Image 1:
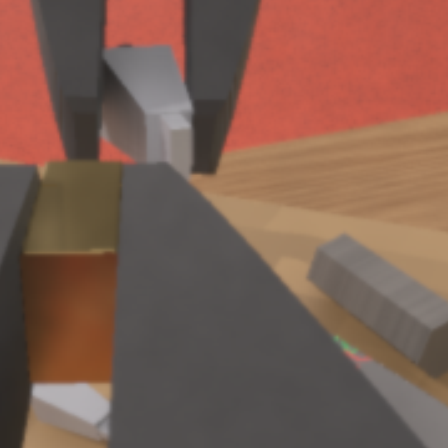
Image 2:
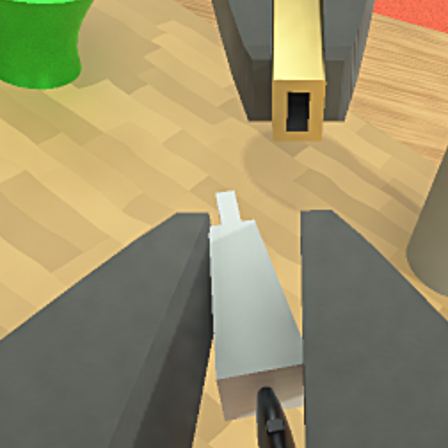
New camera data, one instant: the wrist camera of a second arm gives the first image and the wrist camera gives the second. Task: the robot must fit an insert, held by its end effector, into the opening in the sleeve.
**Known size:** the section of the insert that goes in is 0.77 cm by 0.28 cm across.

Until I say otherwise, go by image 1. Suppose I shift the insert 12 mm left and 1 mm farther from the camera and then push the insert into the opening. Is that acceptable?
Not yet. Tilt the insert's tail end 11° right, pivoting on its leading end. Then make that move, and push it straight in.
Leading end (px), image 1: (180, 155)
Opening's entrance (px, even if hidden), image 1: (86, 218)
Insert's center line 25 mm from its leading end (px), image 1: (143, 103)
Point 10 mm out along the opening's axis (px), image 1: (90, 187)
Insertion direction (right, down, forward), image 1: [0.00, 0.50, -0.87]
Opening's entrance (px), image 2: (297, 112)
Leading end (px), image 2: (226, 207)
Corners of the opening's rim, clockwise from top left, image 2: (286, 91), (310, 92), (308, 131), (286, 131)
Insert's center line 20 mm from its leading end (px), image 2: (249, 315)
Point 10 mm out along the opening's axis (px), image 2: (299, 156)
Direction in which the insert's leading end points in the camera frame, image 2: [-0.21, -0.87, 0.45]
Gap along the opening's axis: 21 mm
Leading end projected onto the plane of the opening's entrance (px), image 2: (230, 110)
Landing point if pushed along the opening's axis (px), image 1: (188, 215)
